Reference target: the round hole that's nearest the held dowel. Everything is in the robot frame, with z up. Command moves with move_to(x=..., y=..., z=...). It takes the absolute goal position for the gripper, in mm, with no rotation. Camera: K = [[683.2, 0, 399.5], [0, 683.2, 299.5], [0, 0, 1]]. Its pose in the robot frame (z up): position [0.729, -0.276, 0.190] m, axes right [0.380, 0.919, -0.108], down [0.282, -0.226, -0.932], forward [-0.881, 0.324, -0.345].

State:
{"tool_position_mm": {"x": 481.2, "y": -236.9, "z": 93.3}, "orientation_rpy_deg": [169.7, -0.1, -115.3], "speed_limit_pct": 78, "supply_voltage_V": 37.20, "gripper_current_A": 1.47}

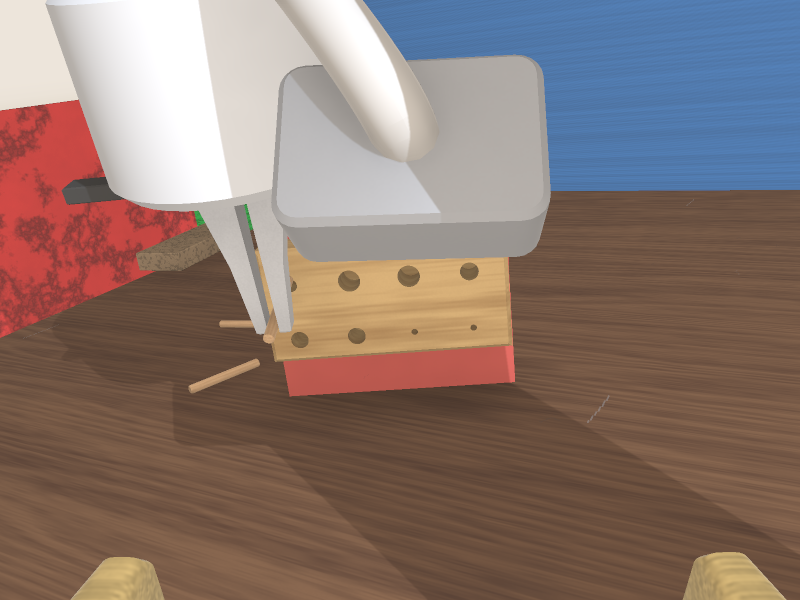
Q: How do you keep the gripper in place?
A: move_to(x=481.2, y=-236.9, z=93.3)
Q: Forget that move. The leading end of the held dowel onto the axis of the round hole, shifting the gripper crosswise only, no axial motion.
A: move_to(x=481.2, y=-236.9, z=89.6)
